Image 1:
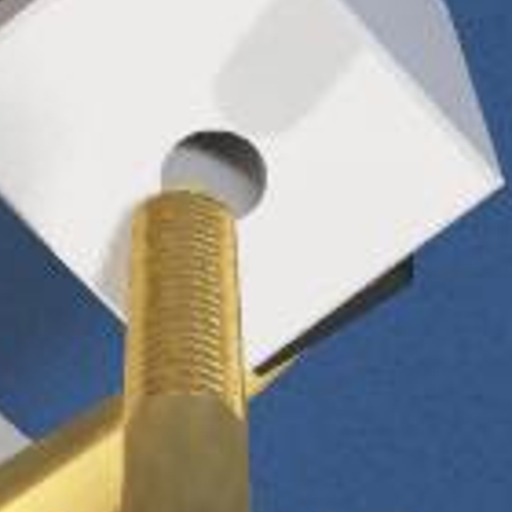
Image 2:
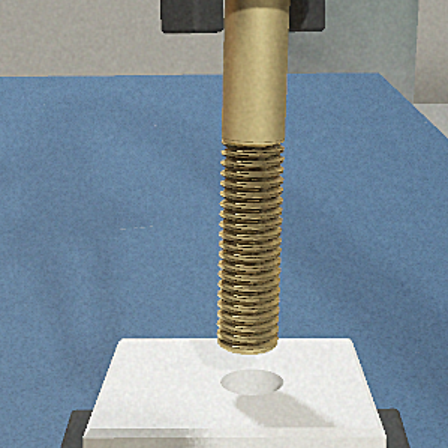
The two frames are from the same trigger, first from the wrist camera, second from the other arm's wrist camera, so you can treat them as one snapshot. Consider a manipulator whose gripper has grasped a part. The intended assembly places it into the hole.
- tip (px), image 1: (183, 230)
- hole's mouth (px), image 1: (213, 178)
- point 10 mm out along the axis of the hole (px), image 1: (215, 227)
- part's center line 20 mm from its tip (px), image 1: (184, 351)
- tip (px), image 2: (247, 343)
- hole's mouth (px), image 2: (252, 381)
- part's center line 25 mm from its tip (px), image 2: (251, 188)
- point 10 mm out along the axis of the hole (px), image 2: (252, 322)
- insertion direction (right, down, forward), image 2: [0.00, 0.99, 0.13]
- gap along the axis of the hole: 8 mm
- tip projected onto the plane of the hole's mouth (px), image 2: (247, 389)
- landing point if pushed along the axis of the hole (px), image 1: (182, 192)
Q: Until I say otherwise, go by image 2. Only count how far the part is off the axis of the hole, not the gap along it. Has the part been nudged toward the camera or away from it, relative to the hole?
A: Toward it
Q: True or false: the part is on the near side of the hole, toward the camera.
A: True
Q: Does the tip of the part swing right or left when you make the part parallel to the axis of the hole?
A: right
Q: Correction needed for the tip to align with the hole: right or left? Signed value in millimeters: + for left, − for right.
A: -1
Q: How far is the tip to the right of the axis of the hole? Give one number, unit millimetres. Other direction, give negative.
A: -1
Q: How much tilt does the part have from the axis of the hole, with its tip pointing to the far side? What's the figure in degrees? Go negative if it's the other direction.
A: 1
